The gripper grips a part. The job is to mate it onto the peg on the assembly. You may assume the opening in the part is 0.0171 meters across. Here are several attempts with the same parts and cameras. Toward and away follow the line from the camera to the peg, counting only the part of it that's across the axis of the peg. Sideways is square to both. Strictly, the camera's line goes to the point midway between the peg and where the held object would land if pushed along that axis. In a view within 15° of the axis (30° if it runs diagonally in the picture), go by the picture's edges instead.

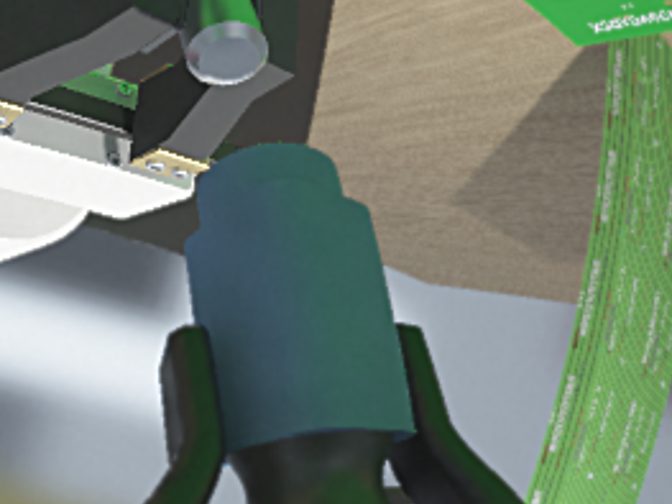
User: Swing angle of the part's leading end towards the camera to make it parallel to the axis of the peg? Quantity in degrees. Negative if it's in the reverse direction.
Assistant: -7
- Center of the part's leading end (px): x=267, y=183
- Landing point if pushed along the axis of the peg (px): x=236, y=76

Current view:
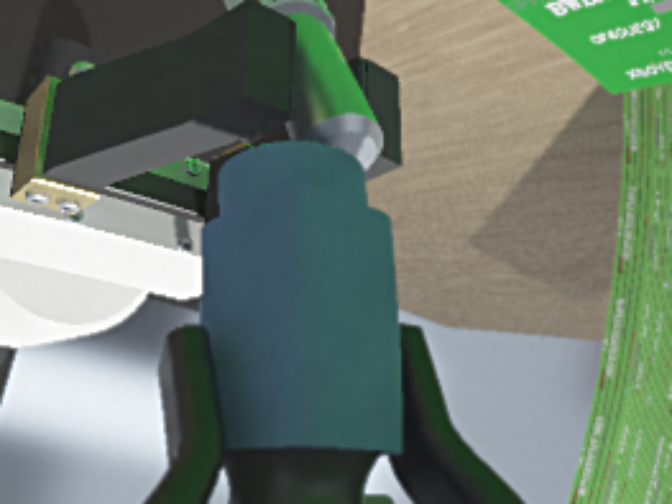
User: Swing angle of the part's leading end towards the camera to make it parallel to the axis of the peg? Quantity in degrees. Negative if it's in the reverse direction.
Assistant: -14
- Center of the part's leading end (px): x=291, y=176
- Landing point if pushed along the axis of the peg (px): x=284, y=156

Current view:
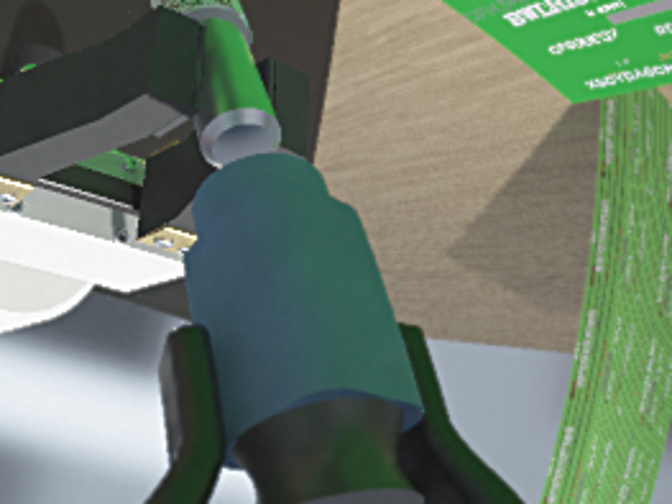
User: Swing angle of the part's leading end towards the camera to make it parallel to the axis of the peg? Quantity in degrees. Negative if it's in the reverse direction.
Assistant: 0
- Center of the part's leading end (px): x=259, y=202
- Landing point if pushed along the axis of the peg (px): x=243, y=147

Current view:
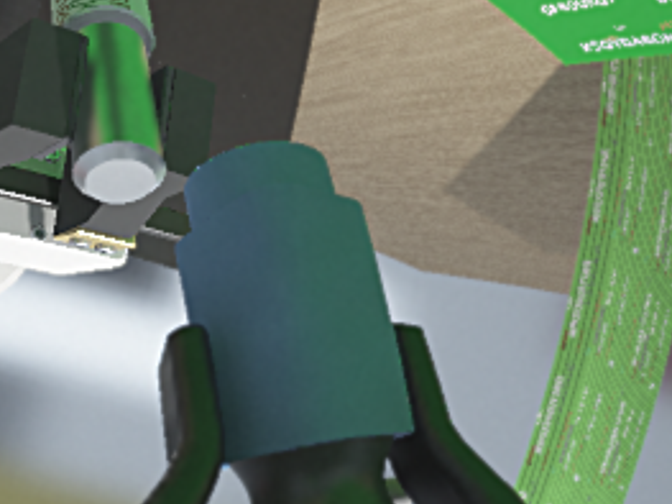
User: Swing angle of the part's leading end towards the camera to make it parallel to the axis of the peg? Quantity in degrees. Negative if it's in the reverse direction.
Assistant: -11
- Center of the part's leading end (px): x=255, y=178
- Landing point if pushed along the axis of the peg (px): x=252, y=164

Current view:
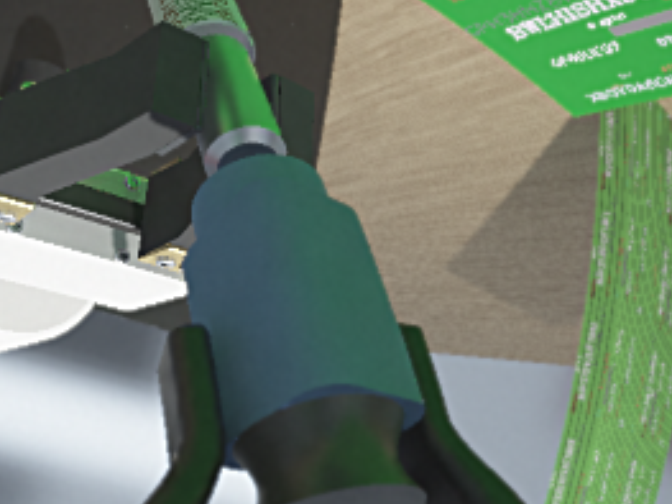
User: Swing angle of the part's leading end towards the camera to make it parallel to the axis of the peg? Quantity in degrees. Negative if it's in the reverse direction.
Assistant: 0
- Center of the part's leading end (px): x=259, y=204
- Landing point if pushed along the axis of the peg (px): x=247, y=168

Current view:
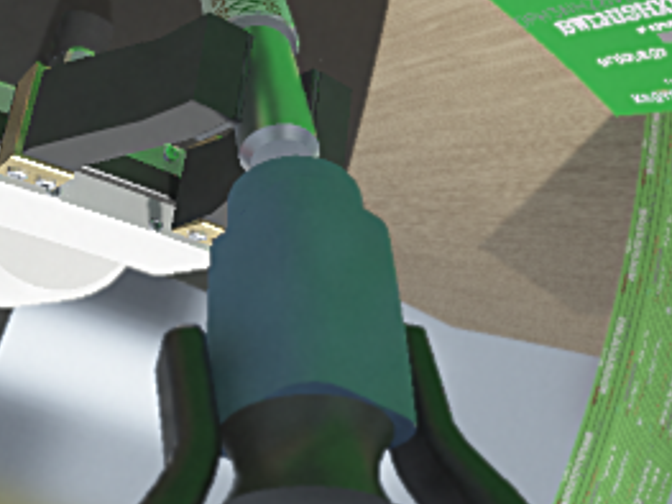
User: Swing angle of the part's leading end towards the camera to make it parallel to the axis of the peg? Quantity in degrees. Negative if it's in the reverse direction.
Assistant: +6
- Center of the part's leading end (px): x=295, y=205
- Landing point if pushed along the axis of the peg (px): x=284, y=151

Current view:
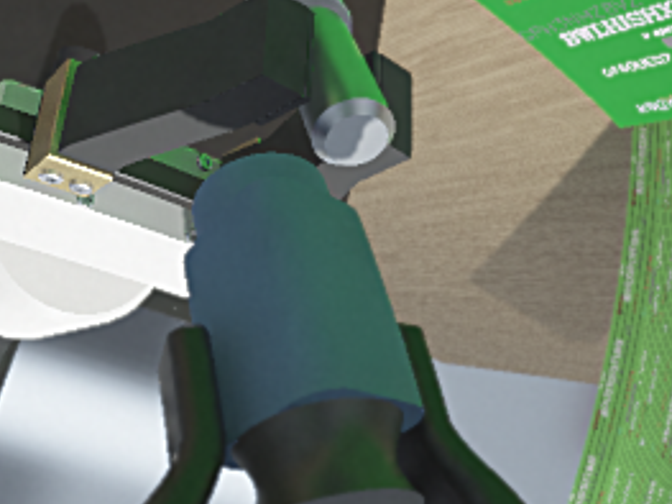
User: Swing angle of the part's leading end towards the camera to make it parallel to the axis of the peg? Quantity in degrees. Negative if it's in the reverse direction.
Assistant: -2
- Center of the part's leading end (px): x=259, y=202
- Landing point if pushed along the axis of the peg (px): x=253, y=176
